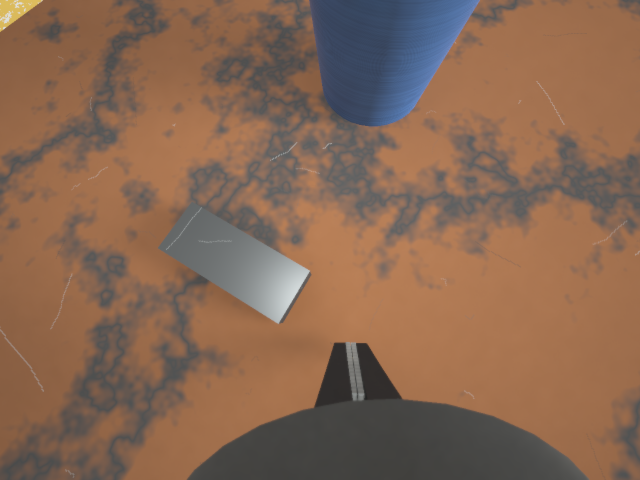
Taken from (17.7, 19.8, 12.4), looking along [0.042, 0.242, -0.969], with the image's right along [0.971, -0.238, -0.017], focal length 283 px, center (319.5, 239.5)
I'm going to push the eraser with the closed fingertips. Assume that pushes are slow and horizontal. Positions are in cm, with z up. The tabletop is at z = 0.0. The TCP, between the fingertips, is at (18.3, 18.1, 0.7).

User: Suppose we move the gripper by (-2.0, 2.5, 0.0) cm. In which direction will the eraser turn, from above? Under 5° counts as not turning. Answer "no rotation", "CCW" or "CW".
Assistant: no rotation

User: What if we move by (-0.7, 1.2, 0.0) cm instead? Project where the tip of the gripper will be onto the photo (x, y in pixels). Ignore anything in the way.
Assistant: (325, 324)
